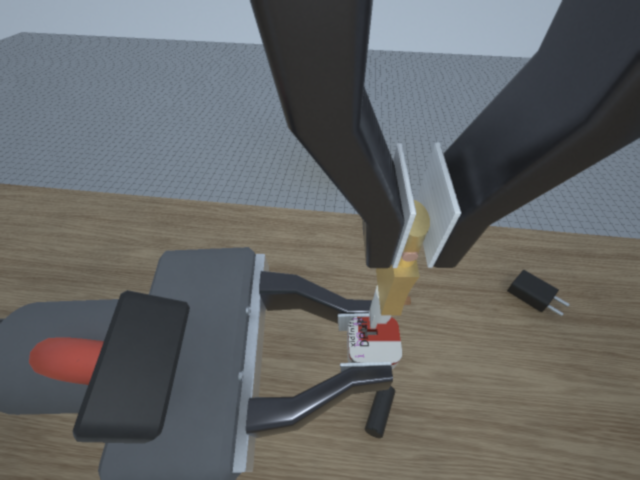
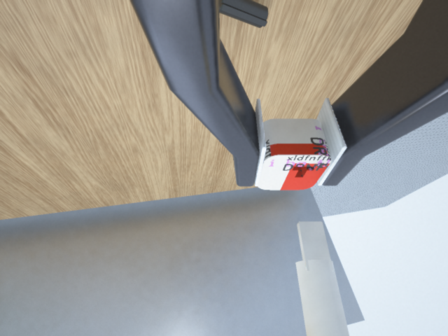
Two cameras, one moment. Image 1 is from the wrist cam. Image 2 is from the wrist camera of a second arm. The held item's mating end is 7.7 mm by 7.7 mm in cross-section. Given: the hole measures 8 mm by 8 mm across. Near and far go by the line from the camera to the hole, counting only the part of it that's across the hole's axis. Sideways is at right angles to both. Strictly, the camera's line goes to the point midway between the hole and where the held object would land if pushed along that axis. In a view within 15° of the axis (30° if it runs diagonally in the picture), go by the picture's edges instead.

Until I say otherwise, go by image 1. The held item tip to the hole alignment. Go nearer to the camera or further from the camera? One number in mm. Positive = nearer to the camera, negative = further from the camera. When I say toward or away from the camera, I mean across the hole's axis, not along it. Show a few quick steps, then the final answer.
Image 1: tip at (377, 320), hole at (370, 332)
Image 2: tip at (306, 225), hole at (301, 172)
Let g be the gap along the axis, d the offset away from image 1's camera, and s the offset to the right in image 1
s ≈ 1.7 mm
In image 1 it looks 6.2 mm out along the axis: 0.34 g + 0.94 d - 0.01 s = 6.2
In image 2 it looks 18.0 mm out along the axis: 0.88 g + 0.33 d + 0.35 s = 18.0
Solving: g = 20.0 mm, d = -0.6 mm
Answer: -0.6

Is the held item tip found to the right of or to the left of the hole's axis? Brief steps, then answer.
Tip at (377, 320), hole at (370, 332)
Gap along the axis ≈ 20.0 mm
Pushed straight in, it lands at (372, 334)
Its miss has a component of 3.4 px to the right
Scale that way ≈ 1.97 px/mm
Offset = 3.4 / 1.97 = 1.7 mm
Answer: right

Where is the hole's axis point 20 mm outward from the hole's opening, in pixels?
(374, 317)

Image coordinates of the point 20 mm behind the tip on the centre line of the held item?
(383, 303)

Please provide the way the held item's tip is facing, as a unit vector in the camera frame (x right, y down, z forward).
[0.01, 0.56, 0.83]

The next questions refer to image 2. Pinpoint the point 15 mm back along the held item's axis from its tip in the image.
(315, 273)

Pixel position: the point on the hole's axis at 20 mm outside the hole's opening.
(312, 223)

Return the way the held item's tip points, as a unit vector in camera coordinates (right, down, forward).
[0.00, -0.85, 0.52]

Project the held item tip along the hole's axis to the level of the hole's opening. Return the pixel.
(297, 173)
